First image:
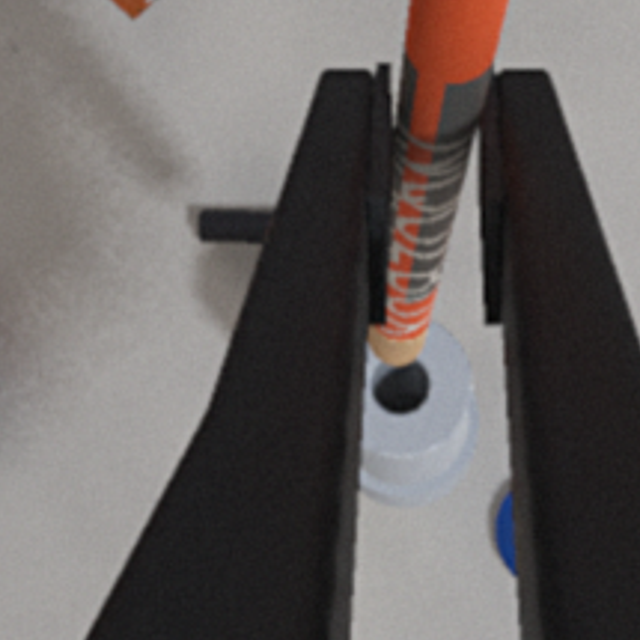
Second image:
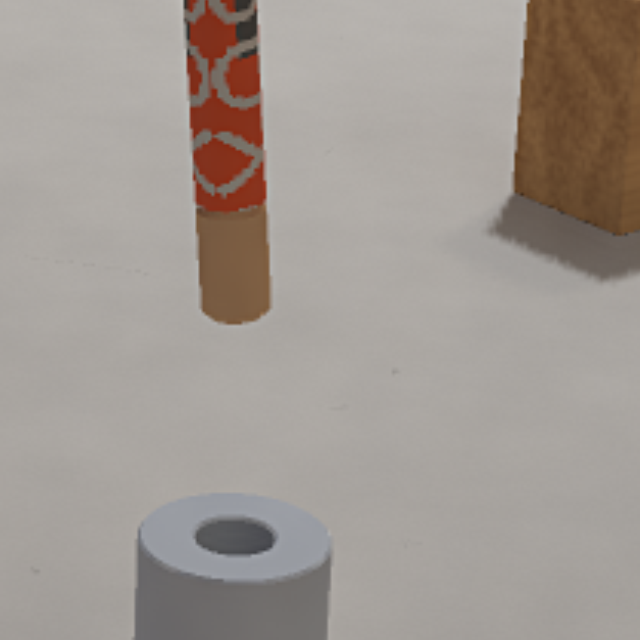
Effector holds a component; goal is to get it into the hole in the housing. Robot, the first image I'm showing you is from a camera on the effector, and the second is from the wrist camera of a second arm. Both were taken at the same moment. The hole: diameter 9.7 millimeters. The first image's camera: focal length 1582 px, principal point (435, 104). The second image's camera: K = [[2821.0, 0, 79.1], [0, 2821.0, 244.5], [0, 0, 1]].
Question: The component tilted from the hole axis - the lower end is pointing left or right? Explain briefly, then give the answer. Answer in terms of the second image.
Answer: Lower end at (236, 314)
30 mm back along its center line: (223, 67)
If it were straight, that would be at (247, 69)
The difference has a component of 24.2 px left
At about 8.88 px/mm, that's 24.2 / 8.88 = 2.7 mm
Its rear end leans asin(2.7 / 30) = 5° that way, so its lower end points right
Final answer: Right
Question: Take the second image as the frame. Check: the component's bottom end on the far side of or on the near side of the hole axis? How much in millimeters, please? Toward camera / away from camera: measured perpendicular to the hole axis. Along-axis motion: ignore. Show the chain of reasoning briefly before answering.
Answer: Lower end at (236, 314), hole at (234, 535)
Gap along the axis ≈ 29.1 mm
Pushed straight in, it lands at (226, 537)
Its miss has a component of 2.4 px to the near side
Scale that way ≈ 3.84 px/mm
Offset = 2.4 / 3.84 = 0.6 mm
Final answer: 0.6 mm to the near side
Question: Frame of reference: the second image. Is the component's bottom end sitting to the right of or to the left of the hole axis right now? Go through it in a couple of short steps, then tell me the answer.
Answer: Lower end at (236, 314), hole at (234, 535)
Gap along the axis ≈ 29.1 mm
Pushed straight in, it lands at (226, 537)
Its miss has a component of 7.9 px left
Scale that way ≈ 8.32 px/mm
Offset = 7.9 / 8.32 = 0.9 mm
Final answer: Left
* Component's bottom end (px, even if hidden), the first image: (396, 339)
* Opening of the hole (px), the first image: (400, 383)
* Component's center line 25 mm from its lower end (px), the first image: (405, 288)
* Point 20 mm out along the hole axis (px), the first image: (397, 359)
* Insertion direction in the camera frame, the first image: [0.00, 0.35, 0.94]
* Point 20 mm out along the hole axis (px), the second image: (241, 384)
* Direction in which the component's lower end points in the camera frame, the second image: [0.07, 0.94, 0.33]
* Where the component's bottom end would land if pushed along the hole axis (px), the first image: (400, 376)
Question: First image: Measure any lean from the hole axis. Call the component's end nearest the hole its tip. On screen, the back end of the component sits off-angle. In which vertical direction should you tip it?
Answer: Down
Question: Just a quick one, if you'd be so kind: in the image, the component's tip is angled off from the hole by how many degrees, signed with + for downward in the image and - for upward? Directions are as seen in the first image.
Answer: +4°
